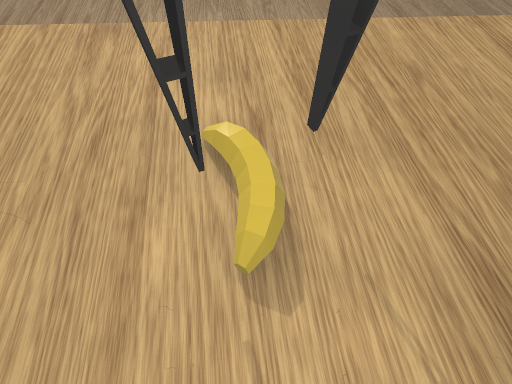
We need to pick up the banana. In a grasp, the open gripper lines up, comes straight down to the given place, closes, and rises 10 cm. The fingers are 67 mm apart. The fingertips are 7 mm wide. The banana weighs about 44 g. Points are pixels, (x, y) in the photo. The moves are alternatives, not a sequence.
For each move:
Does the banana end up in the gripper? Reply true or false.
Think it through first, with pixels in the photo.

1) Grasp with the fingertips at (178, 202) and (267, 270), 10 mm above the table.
Way in: clear.
The fingers overlap it by 6 mm from their tips.
They meet a corner or a slope.
That's too steep for friction to hold.
Answer: false

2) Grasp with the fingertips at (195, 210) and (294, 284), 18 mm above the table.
Way in: clear.
Between the pads: nothing. They close 2 mm short of it.
Answer: false
